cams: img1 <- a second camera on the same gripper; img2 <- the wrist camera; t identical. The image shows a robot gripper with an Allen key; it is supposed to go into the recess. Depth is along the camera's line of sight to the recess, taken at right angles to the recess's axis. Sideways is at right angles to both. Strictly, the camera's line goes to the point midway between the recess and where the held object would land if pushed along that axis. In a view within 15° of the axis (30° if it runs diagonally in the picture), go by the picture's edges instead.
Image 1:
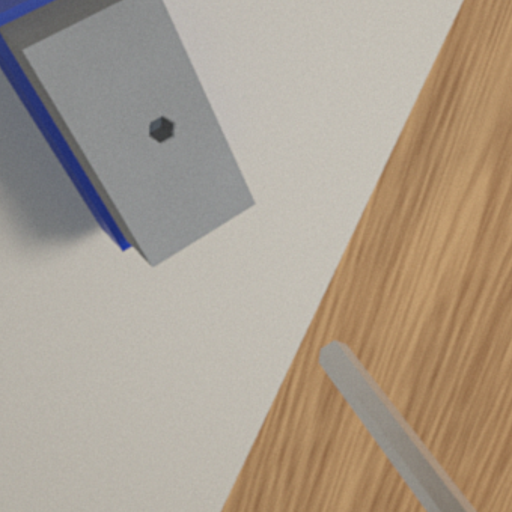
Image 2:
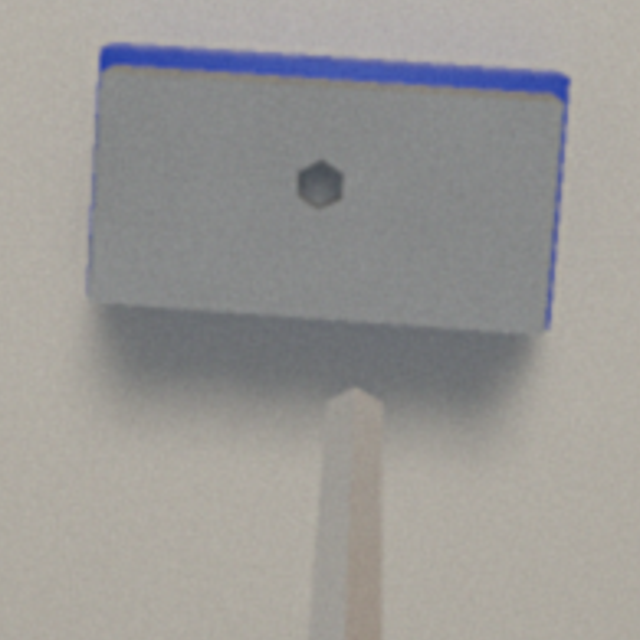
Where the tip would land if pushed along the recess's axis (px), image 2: (356, 263)

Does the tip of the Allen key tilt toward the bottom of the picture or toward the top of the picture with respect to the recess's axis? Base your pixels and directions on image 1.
Up
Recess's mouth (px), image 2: (320, 186)
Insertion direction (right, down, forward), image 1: [-0.63, -0.48, 0.61]
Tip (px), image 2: (354, 415)

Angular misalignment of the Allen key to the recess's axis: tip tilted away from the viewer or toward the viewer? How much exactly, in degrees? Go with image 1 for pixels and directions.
3° away

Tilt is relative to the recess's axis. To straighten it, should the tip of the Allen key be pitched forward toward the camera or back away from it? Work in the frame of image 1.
The tip should be pitched forward toward the camera.

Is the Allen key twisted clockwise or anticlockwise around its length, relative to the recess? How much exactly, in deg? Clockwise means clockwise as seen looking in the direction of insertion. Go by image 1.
4° anticlockwise
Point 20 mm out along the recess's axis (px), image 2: (316, 206)
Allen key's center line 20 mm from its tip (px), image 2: (350, 508)
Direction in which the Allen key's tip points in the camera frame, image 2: [0.08, -0.25, 0.97]
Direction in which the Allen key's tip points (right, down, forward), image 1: [-0.52, -0.55, 0.65]
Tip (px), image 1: (331, 352)
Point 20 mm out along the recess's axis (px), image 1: (200, 162)
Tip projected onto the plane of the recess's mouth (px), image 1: (135, 170)
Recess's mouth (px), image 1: (161, 130)
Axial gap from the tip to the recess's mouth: 84.3 mm
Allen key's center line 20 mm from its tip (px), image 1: (385, 423)

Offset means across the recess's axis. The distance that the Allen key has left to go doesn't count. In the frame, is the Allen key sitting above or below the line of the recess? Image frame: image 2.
Below

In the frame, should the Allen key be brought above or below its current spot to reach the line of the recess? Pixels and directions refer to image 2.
Above
